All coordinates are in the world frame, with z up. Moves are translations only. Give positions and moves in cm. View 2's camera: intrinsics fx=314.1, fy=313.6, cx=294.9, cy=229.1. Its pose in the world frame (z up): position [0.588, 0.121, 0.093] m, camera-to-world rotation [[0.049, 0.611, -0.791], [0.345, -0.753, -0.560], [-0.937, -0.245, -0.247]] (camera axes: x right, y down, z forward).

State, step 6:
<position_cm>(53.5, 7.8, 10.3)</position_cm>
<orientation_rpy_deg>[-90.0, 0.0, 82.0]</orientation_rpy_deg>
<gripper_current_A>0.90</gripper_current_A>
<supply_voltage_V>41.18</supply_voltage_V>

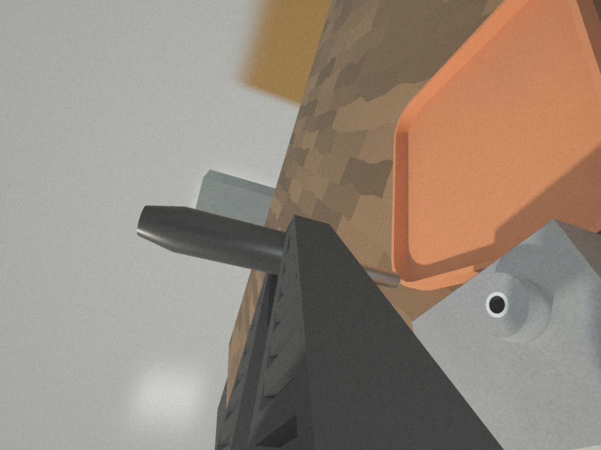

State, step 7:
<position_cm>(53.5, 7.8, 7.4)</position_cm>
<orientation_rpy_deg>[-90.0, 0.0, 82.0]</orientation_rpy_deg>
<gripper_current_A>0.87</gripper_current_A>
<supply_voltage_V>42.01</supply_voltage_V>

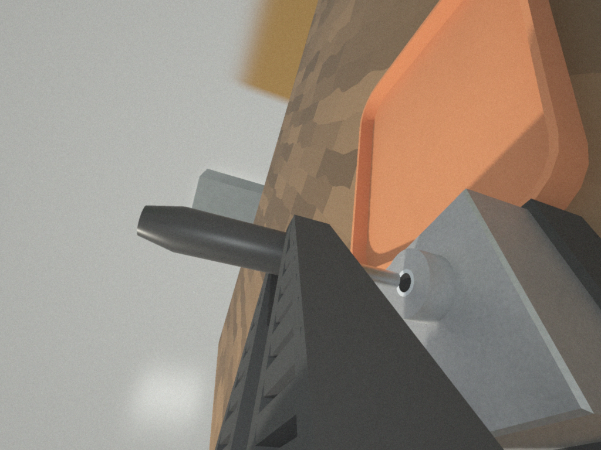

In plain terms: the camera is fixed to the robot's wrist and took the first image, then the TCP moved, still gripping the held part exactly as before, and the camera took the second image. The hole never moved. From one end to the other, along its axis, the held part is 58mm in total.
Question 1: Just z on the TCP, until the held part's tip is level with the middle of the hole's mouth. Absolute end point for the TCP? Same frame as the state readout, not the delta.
(53.5, 7.8, 7.2)
